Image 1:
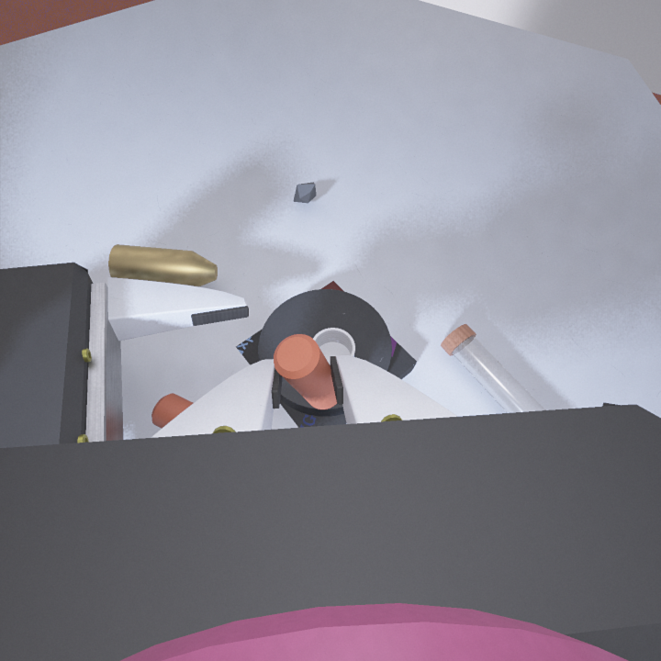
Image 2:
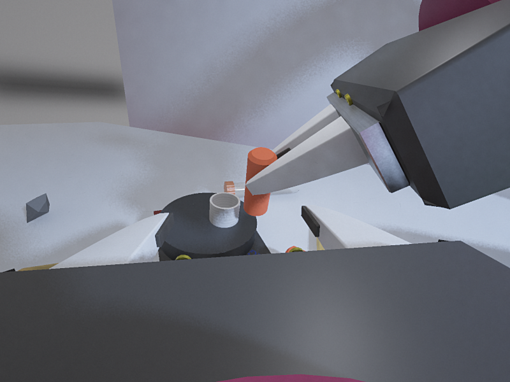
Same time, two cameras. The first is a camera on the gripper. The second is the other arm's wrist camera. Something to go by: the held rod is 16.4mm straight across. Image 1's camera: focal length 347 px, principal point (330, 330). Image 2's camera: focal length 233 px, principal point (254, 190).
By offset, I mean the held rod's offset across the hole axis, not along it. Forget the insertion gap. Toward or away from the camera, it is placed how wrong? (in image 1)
Too much toward the camera

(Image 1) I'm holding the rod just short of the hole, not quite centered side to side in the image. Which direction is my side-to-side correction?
Rightward.

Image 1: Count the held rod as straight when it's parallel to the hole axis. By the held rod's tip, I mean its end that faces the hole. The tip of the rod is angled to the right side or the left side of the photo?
It is angled to the right side.

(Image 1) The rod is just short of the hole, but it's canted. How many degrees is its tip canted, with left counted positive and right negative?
-12°
